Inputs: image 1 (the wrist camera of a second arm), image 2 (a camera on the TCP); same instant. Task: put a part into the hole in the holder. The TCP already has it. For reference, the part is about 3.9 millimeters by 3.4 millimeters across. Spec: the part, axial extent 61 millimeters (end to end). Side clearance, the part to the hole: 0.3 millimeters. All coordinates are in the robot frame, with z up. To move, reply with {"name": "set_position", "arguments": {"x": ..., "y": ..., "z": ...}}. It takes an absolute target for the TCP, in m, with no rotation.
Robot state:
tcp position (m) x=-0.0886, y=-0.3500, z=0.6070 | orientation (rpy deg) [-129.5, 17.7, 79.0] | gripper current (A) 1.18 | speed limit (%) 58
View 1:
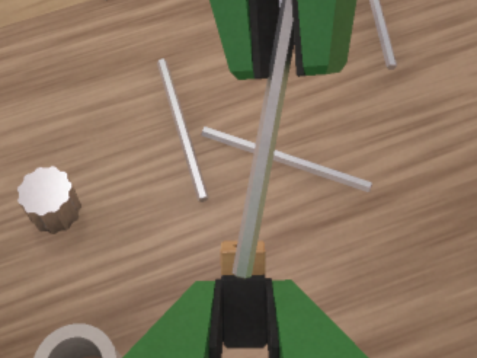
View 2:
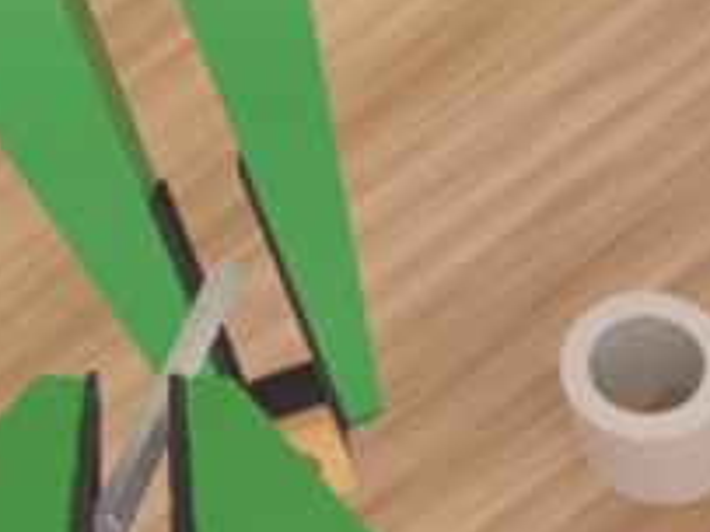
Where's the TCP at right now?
x=-0.0886, y=-0.3500, z=0.6070
